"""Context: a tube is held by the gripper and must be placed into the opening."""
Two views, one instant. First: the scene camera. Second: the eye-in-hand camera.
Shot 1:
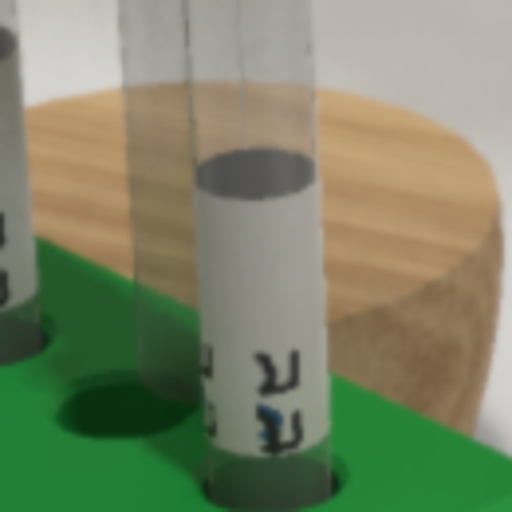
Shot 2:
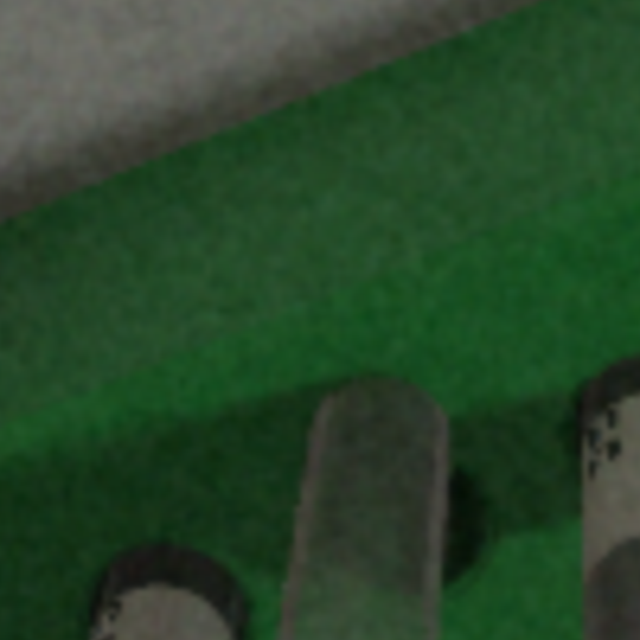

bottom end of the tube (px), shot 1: (199, 379)
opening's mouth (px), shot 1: (122, 404)
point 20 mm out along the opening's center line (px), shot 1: (106, 152)
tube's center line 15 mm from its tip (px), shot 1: (188, 192)
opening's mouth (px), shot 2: (407, 528)
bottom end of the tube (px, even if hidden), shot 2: (382, 435)
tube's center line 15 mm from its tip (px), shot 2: (369, 541)
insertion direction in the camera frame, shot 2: [0.00, -0.44, 0.90]
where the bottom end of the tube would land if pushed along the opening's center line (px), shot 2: (382, 434)
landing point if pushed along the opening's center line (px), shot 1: (199, 381)
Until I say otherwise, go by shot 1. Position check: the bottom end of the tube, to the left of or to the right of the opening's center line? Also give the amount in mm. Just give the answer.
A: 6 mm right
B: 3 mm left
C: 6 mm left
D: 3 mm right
A
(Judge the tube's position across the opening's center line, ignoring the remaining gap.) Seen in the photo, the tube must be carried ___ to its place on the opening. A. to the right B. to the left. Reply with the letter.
B
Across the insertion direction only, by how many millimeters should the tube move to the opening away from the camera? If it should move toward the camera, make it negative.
-3 mm
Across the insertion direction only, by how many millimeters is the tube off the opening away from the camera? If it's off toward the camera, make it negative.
+3 mm
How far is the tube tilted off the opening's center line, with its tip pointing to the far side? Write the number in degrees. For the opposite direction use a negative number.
0
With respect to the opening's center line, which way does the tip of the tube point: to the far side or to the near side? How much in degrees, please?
0°
